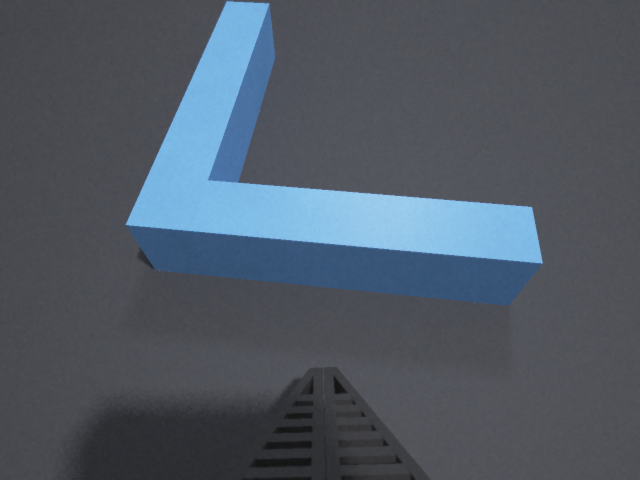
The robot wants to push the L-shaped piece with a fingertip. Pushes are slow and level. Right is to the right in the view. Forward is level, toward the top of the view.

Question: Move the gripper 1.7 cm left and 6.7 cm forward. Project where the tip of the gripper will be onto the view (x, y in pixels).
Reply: (280, 212)

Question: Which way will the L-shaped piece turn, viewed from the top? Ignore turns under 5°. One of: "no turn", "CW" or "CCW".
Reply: no turn

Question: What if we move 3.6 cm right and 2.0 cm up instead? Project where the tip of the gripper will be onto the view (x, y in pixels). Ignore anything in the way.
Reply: (459, 367)

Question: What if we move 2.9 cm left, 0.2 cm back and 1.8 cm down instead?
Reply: (236, 409)

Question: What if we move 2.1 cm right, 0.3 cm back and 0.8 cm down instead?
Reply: (390, 407)

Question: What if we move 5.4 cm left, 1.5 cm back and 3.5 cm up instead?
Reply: (74, 418)
